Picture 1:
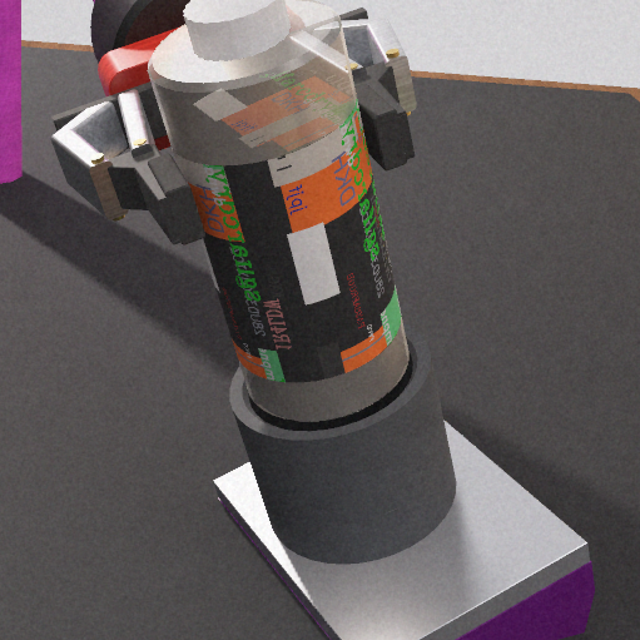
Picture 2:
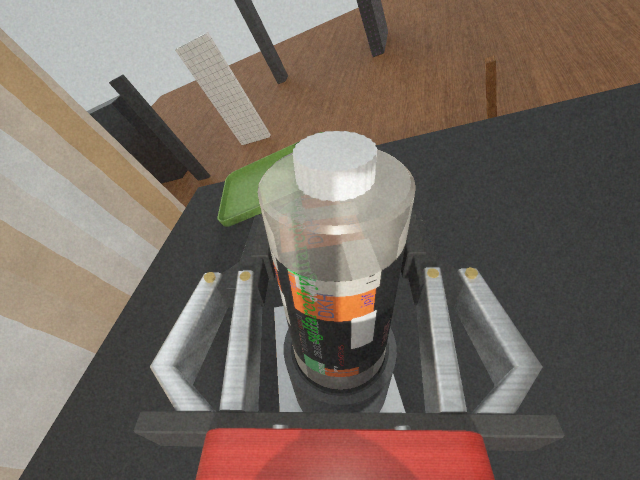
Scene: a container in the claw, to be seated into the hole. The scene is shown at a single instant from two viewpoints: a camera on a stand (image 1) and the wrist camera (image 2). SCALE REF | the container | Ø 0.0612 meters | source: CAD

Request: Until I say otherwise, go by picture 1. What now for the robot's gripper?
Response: It's lined up and straight, so push it straight in.
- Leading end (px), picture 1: (328,370)
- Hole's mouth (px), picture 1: (328,373)
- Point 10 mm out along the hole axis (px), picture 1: (323,351)
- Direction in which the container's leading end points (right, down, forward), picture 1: [0.22, 0.74, 0.63]
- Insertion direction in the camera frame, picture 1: [0.23, 0.76, 0.61]
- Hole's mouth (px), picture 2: (339,344)
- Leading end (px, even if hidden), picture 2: (339,343)
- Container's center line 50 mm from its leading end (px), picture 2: (338,300)
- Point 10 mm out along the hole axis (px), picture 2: (339,337)
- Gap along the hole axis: 1 mm
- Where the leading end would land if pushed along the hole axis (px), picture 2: (339,344)
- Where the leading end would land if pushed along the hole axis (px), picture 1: (328,373)

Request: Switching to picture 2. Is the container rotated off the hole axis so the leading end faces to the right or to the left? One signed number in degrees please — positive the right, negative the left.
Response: 0.1
